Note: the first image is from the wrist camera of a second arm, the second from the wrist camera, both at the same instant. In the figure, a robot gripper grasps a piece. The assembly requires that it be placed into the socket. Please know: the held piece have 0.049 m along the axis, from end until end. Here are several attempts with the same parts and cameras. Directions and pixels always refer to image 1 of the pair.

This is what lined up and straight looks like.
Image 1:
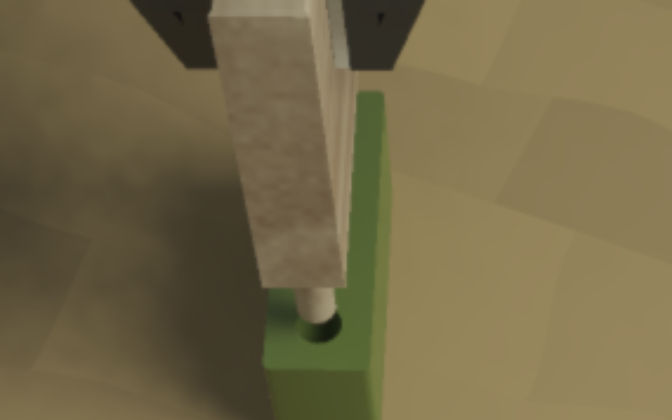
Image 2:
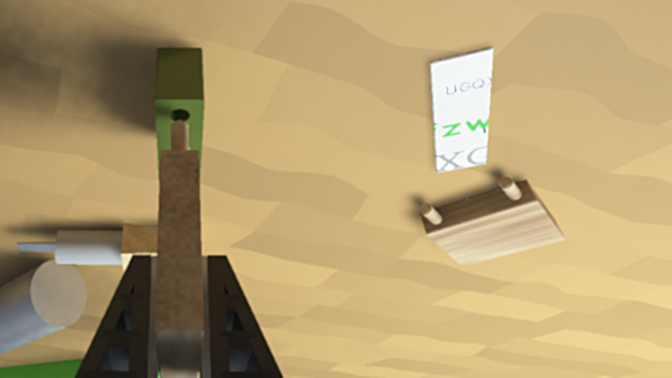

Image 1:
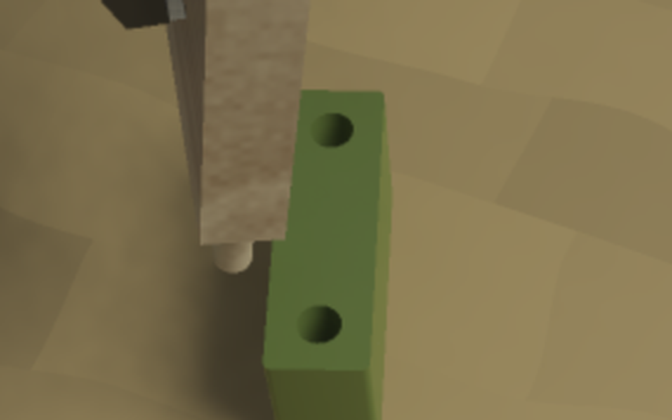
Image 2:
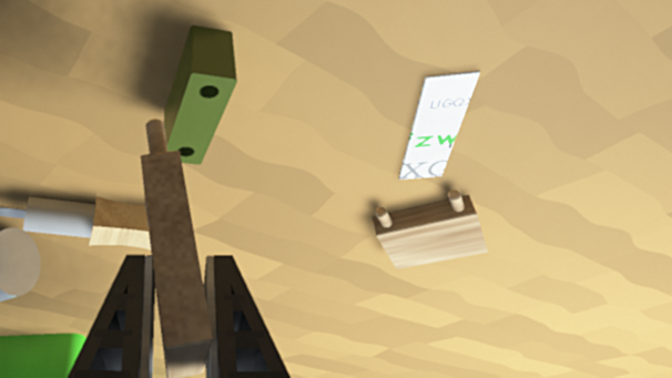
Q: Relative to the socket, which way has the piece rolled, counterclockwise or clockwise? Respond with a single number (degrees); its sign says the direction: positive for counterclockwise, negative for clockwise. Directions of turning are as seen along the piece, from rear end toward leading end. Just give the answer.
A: 12

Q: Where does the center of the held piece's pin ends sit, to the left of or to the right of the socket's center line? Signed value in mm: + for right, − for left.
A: -10.7

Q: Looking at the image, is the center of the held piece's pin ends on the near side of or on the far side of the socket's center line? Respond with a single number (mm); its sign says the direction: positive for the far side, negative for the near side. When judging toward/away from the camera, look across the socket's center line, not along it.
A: 3.3
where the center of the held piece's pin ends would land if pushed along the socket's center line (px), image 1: (228, 216)

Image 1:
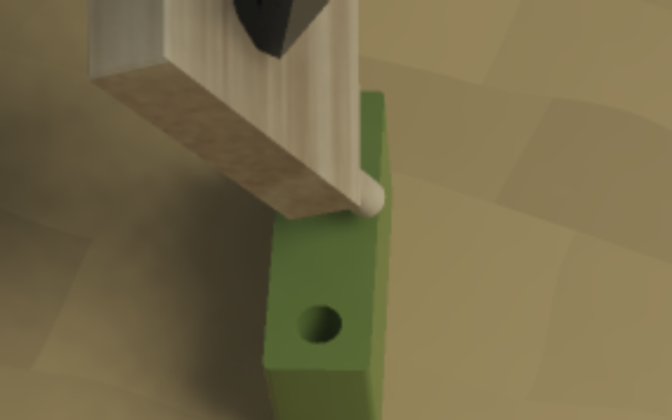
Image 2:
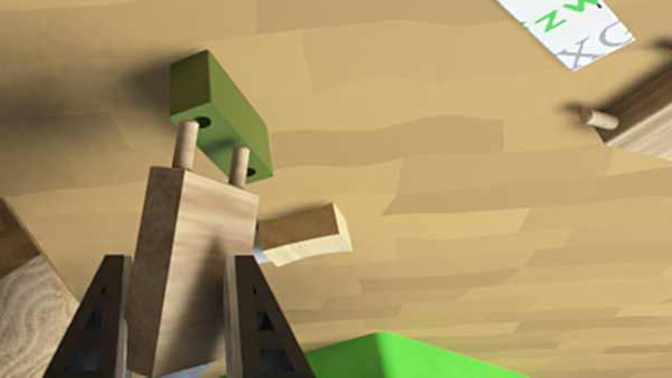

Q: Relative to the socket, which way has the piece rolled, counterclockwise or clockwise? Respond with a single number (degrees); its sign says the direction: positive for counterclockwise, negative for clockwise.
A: -1

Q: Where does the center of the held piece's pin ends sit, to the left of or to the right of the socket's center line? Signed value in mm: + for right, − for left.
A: 6.7

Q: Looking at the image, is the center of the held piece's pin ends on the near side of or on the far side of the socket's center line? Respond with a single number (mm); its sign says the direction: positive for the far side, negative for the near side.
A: 13.7
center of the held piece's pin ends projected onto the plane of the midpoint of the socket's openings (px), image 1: (372, 123)

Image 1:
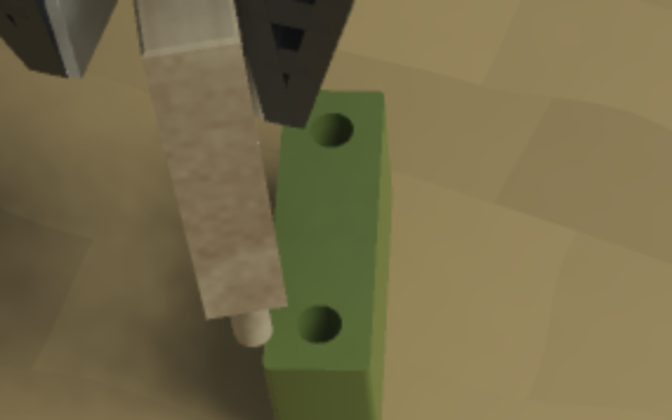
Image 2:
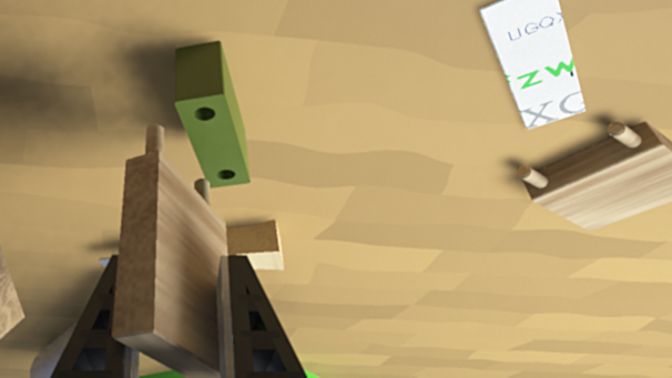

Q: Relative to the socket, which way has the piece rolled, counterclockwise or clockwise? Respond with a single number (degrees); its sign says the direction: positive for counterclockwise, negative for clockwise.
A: 12

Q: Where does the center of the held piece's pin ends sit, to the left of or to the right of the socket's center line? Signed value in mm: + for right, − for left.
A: -10.1
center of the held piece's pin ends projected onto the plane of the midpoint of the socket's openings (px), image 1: (237, 236)
